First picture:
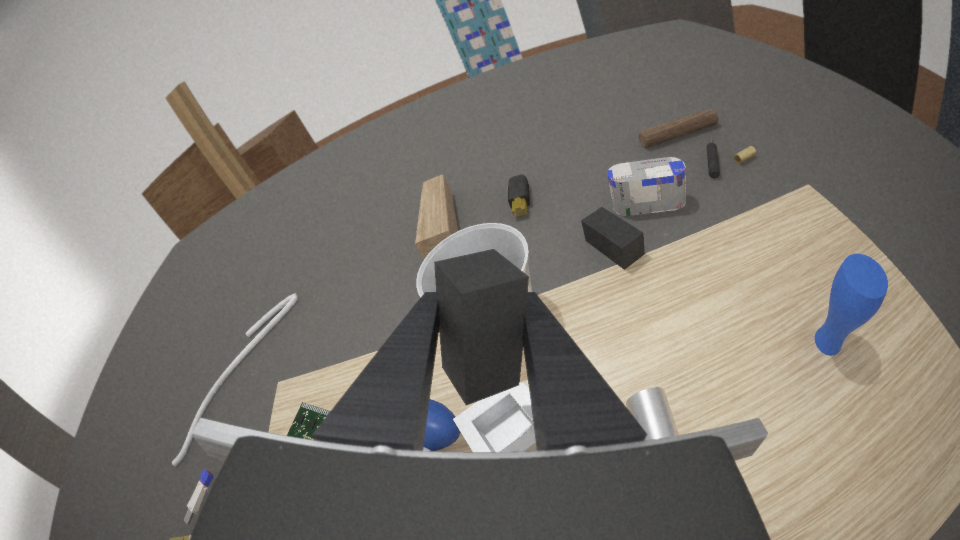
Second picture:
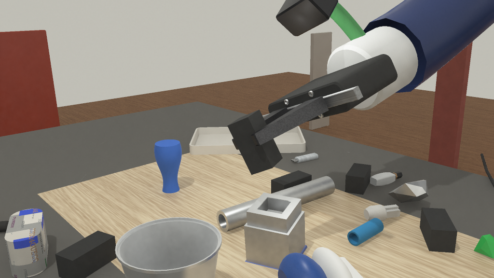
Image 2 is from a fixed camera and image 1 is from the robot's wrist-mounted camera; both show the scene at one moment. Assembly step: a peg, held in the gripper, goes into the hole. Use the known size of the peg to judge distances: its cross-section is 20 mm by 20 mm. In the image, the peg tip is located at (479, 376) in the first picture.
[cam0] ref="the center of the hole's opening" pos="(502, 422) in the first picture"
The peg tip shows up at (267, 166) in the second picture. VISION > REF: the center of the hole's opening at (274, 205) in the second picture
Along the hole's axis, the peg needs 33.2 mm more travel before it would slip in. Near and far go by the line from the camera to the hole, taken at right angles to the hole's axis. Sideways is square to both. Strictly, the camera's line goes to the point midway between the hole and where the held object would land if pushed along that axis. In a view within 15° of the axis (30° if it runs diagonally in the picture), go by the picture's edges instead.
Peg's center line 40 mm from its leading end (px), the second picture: (244, 120)
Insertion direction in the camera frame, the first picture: [0.39, 0.71, 0.59]
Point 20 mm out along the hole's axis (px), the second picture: (273, 182)
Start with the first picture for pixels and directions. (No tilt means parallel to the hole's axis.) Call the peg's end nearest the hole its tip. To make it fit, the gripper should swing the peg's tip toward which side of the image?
Right
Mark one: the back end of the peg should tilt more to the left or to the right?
left
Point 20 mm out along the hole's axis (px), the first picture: (483, 401)
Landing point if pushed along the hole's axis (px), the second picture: (268, 204)
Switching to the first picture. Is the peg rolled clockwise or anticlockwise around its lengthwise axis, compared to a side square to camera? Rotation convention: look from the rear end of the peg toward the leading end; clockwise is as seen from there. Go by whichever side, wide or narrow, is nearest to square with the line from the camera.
Anticlockwise
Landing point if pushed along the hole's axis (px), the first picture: (511, 416)
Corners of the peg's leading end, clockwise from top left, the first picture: (442, 367), (491, 351), (519, 385), (466, 405)
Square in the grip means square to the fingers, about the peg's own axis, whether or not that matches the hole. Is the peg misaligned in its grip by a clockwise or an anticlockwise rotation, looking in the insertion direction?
Anticlockwise
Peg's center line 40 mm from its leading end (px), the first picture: (479, 275)
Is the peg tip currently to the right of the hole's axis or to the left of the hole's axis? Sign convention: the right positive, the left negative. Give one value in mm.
4.7
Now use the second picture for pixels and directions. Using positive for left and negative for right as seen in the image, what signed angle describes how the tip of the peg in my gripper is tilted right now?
-23°
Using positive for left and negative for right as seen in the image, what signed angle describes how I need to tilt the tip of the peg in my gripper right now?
23°
